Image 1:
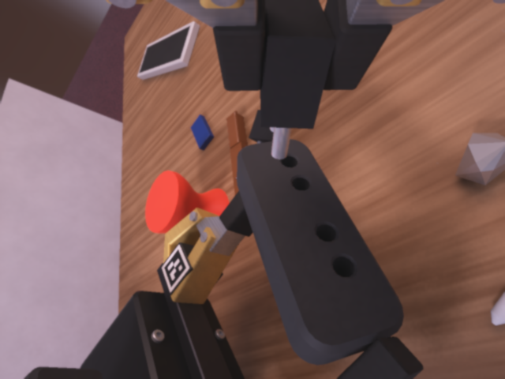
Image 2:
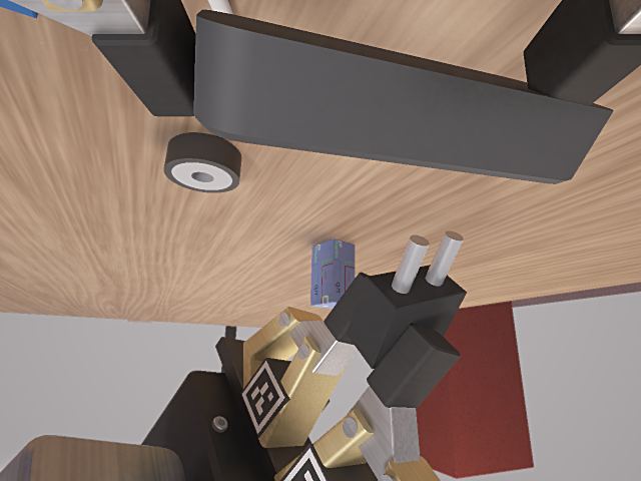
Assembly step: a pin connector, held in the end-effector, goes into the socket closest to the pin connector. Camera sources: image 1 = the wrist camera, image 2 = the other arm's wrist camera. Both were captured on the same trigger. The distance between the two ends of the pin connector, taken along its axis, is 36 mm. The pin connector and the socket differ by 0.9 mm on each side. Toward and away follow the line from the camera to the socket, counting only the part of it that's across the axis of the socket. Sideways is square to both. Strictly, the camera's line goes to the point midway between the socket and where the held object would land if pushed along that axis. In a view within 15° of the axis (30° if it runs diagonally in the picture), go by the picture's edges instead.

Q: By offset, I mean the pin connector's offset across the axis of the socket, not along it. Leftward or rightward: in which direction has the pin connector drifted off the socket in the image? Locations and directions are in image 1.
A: Leftward

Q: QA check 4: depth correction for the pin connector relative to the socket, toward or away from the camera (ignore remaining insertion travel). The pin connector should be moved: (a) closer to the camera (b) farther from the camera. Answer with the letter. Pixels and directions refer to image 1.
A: b

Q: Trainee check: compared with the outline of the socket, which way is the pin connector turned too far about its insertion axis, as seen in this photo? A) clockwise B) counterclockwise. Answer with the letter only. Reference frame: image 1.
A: A

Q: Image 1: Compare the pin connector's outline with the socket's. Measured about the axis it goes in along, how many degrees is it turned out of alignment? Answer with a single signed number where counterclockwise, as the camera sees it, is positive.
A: -16 degrees
